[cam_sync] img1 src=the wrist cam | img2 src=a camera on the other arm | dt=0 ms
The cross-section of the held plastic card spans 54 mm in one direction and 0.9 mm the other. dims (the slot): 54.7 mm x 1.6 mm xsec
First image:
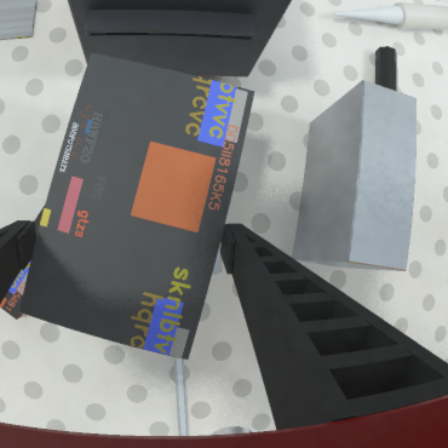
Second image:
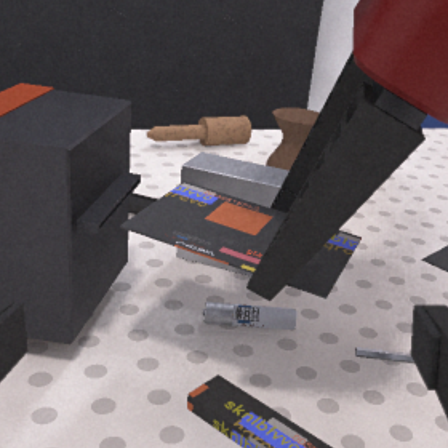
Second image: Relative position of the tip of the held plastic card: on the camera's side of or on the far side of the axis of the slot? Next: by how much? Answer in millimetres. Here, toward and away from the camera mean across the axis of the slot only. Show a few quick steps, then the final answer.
The second image: leading end at (154, 202), slot at (121, 201)
The first image: leading end at (172, 70), slot at (171, 34)
Let g be the gap along the axis, d the offset away from the second image's camera, and s the offset downward in the second image
s ≈ -1.8 mm
In the second image it looks 13.6 mm out along the axis: 0.96 g + 0.28 d = 13.6
In the first image it looks 0.1 mm across the axis (right is positive): 0.88 d - 0.47 s = 0.1
Solving: g = 14.4 mm, d = -0.8 mm
Final answer: 0.8 mm to the camera's side
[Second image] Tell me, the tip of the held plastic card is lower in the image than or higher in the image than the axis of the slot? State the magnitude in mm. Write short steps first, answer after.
Leading end at (154, 202), slot at (121, 201)
Gap along the axis ≈ 14.4 mm
Pushed straight in, it lands at (121, 197)
Its miss has a component of 4.3 px up in the image
Scale that way ≈ 2.33 px/mm
Offset = 4.3 / 2.33 = 1.8 mm
Final answer: 1.8 mm higher
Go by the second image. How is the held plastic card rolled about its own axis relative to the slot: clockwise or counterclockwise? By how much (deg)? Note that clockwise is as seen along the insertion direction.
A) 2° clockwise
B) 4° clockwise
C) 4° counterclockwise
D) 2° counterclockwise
D
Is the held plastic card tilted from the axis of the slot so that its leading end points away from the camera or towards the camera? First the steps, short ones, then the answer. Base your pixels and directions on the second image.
If it were straight, the held plastic card would be seen about 77° from end-on
It's seen about 65° from end-on
Its back end leans 77 - 65 = 12° towards the camera, so its leading end points away from the camera
Final answer: Away
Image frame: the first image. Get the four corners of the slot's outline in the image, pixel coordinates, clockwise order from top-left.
(92, 33), (249, 37), (248, 39), (92, 35)
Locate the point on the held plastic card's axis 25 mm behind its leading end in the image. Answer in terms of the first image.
(152, 144)
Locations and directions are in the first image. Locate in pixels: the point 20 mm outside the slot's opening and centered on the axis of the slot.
(171, 88)
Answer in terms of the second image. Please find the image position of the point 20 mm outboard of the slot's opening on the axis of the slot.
(167, 208)
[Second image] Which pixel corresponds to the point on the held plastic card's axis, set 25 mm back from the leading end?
(207, 219)
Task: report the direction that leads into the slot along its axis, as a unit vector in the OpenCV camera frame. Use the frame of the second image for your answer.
[-0.99, -0.15, 0.05]
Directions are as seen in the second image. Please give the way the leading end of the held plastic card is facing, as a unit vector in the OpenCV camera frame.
[-0.92, -0.30, 0.25]
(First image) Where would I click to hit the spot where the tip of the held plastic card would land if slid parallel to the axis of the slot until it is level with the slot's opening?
(171, 31)
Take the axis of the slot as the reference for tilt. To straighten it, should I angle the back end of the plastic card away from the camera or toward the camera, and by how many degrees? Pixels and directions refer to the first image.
Toward the camera, 3 degrees
